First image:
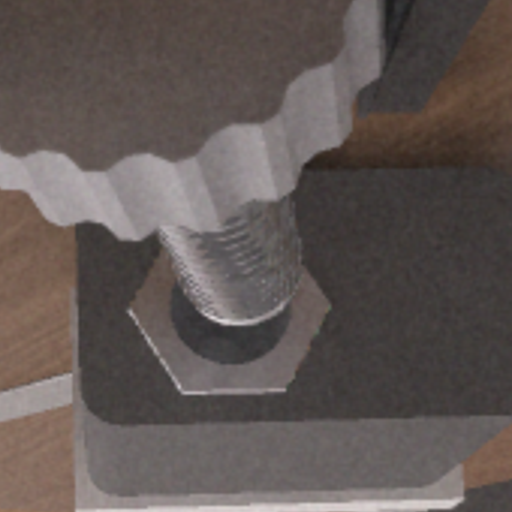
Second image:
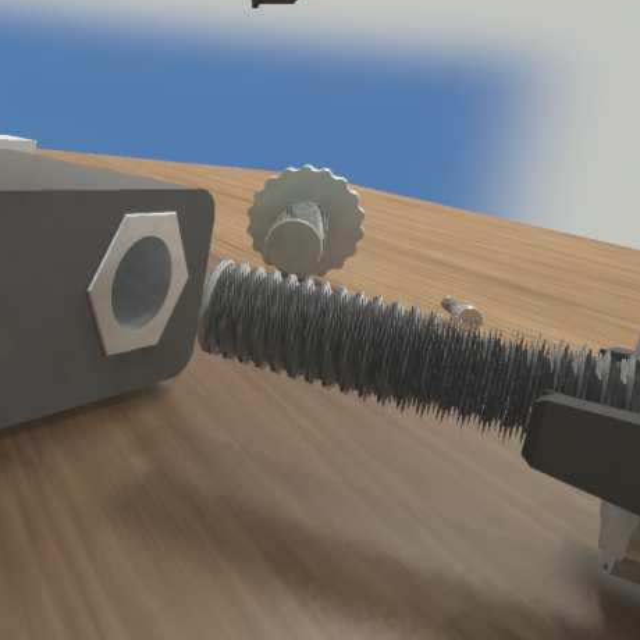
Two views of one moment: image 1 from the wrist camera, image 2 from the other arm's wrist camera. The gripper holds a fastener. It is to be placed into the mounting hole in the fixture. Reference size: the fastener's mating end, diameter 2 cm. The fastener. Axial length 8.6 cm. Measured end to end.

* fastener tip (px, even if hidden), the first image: [242, 269]
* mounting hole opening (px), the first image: [230, 306]
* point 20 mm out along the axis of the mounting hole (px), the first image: [241, 264]
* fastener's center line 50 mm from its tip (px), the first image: [191, 119]
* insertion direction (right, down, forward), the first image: [-0.03, 0.22, 0.98]
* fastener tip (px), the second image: [214, 305]
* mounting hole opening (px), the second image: [142, 283]
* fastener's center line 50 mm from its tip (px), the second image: [492, 380]
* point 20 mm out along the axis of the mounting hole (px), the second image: [221, 308]
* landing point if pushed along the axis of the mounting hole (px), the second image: [142, 281]
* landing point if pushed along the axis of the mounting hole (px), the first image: [231, 308]
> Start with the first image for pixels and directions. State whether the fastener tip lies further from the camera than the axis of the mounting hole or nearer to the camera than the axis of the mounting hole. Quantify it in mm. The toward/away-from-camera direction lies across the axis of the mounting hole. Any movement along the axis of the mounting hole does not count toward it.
nearer, 0.3 mm
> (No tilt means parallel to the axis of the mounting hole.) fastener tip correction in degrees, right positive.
-13
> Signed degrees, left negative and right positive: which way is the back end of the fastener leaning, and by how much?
-13°
